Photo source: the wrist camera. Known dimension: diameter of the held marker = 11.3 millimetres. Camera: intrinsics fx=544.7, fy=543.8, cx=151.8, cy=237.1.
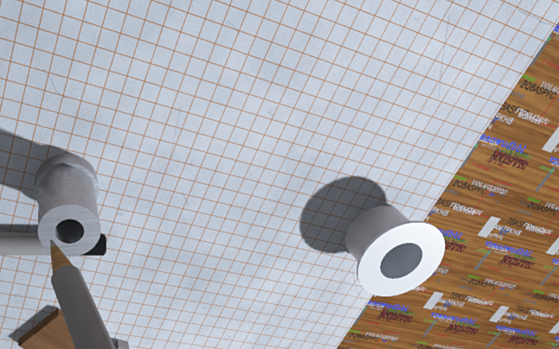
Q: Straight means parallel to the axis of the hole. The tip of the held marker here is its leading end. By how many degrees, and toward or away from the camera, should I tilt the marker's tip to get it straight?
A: 2 degrees, toward the camera.
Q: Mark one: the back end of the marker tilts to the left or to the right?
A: right
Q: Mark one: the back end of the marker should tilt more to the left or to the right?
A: left
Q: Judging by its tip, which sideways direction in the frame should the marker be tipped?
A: Right
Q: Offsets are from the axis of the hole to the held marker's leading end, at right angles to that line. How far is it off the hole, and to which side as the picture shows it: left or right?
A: 8 mm to the left
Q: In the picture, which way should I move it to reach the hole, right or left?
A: right
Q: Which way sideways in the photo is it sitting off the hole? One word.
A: left
